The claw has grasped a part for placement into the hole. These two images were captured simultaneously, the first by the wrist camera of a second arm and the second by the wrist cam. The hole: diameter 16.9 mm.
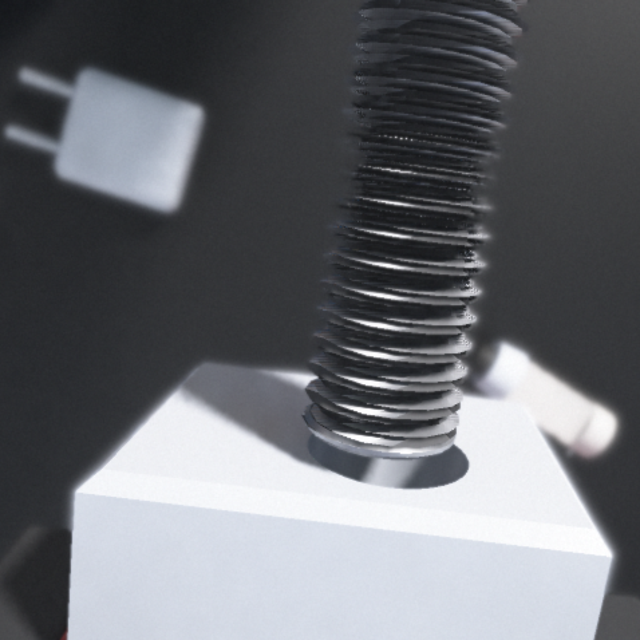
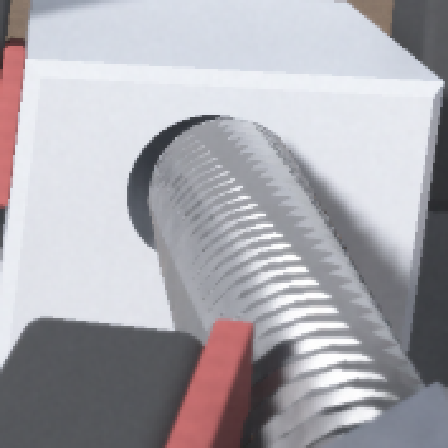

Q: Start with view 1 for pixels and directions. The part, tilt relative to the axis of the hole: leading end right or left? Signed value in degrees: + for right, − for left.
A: -0.2

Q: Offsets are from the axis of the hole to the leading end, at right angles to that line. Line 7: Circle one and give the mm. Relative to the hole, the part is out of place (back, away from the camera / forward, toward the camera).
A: Forward, toward the camera, 1.4 mm

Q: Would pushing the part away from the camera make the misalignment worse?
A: No

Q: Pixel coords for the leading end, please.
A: [379, 429]

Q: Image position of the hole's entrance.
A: [388, 451]

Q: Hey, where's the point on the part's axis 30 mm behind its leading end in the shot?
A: [424, 124]

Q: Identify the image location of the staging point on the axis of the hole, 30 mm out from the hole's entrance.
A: [432, 156]

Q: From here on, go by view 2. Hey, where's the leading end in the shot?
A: [222, 185]

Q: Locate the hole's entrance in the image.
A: [206, 189]

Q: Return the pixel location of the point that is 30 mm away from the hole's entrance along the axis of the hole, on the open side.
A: [243, 291]

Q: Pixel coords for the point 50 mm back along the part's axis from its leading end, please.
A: [302, 391]

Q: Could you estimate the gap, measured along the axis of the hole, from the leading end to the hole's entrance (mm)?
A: 2.8 mm

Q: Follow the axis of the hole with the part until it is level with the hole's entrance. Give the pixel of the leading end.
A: [219, 178]

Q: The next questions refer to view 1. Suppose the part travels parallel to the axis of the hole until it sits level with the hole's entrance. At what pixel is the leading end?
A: [375, 454]
